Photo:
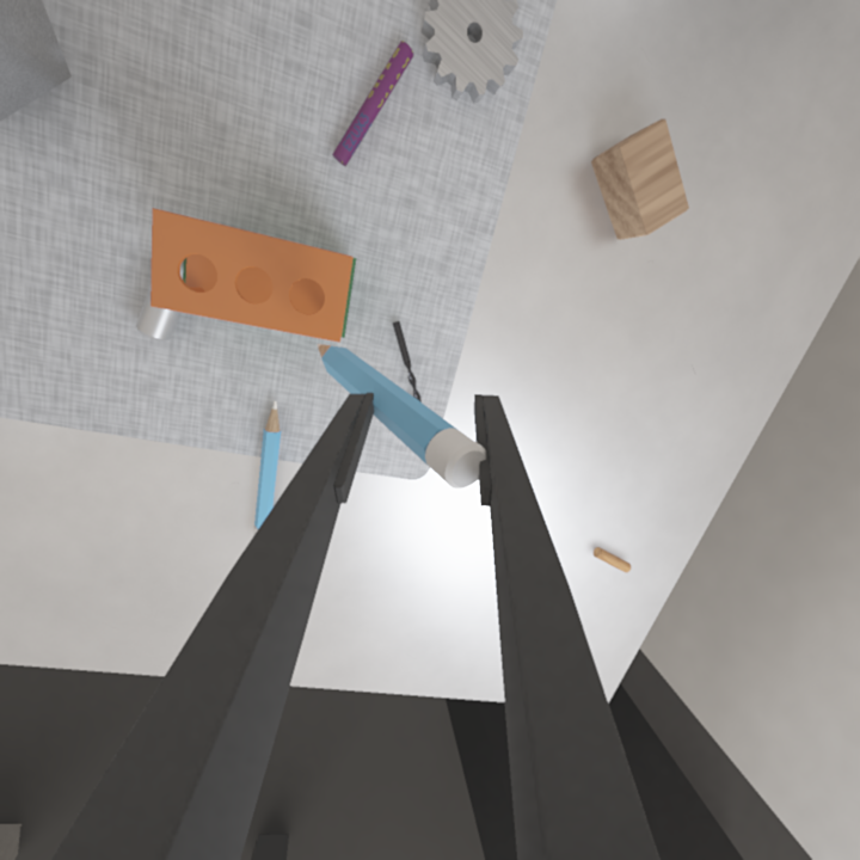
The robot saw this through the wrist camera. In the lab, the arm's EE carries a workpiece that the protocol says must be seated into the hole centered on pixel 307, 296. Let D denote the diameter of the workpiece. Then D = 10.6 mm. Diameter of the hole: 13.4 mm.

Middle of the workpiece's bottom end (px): (318, 345)
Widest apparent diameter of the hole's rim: 38 px
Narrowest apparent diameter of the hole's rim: 34 px
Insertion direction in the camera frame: [-0.20, -0.33, 0.92]
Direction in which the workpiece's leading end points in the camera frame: [-0.52, -0.42, 0.75]
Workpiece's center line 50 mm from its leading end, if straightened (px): (308, 369)
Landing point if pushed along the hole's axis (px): (320, 341)
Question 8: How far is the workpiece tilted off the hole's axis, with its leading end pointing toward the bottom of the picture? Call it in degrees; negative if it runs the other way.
-8.3
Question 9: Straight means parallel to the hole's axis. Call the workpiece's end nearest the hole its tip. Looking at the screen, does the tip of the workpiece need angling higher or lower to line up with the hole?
Lower
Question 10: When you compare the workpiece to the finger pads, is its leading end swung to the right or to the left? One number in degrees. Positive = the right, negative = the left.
-33.5
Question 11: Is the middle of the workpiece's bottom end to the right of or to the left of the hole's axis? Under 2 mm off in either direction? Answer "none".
Right
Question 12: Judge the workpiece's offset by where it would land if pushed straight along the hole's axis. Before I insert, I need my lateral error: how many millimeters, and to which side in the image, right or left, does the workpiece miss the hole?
3 mm, right
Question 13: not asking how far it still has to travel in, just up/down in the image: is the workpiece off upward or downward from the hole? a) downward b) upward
a
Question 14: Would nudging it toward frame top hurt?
No
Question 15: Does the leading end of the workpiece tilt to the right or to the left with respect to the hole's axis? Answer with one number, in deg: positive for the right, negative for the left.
-19.9
